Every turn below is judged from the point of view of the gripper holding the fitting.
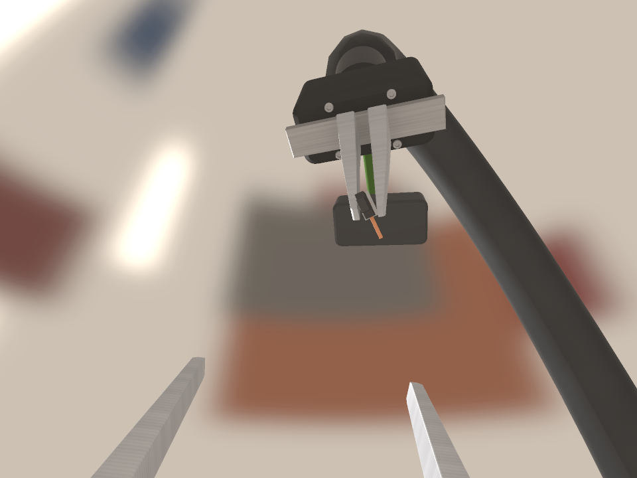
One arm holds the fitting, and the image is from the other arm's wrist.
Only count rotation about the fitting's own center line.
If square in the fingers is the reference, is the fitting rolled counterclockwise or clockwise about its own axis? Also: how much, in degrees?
Clockwise, 17°

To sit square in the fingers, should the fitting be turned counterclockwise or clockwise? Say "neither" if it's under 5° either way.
Counterclockwise
